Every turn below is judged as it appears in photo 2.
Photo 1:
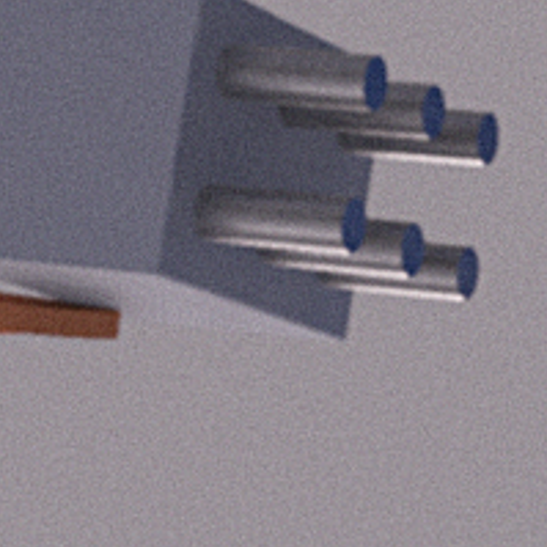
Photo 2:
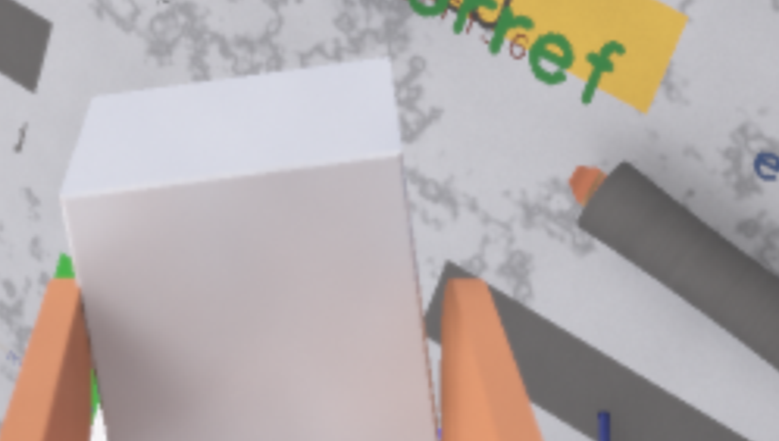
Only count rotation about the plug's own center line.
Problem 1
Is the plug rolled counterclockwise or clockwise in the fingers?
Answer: Counterclockwise
